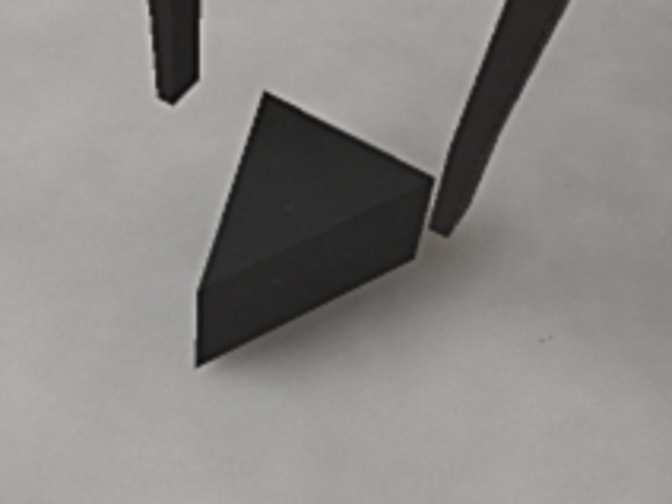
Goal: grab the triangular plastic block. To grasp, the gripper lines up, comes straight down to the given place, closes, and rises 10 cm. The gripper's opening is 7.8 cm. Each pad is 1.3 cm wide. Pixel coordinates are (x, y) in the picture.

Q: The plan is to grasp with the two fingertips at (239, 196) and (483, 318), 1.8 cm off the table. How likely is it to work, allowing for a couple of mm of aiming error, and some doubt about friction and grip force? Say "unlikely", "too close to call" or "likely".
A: too close to call
